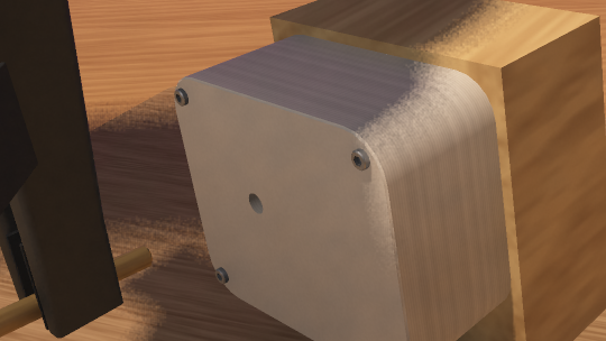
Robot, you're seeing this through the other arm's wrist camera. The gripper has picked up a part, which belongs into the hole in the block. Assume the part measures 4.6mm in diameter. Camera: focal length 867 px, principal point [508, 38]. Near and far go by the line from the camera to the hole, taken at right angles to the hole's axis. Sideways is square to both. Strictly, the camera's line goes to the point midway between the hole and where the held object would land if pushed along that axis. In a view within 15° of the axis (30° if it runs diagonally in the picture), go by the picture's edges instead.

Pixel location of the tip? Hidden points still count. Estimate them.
[147, 255]

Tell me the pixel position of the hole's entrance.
[255, 203]

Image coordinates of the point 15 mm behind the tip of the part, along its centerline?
[75, 288]

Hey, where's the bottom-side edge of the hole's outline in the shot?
[261, 213]

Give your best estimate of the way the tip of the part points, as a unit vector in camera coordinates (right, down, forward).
[0.57, -0.22, 0.79]

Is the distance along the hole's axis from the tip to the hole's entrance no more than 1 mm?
no

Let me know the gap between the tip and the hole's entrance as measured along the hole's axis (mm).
26

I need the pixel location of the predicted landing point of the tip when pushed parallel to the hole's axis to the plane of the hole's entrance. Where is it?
[255, 198]

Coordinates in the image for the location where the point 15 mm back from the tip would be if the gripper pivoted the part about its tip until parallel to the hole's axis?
[74, 293]

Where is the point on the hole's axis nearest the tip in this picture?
[148, 261]

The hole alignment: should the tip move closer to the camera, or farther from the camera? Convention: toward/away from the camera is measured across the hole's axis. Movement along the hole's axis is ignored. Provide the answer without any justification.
farther

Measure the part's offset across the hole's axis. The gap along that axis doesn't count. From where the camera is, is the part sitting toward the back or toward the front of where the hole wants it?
front

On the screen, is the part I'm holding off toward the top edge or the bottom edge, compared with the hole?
top

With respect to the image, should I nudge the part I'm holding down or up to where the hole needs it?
down

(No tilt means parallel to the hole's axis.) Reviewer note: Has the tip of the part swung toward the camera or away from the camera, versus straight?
The tip has swung 7° away from the camera.

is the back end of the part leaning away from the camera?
no

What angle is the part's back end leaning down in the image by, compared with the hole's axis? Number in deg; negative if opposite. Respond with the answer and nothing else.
-3

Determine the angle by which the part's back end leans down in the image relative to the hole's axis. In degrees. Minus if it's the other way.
-3
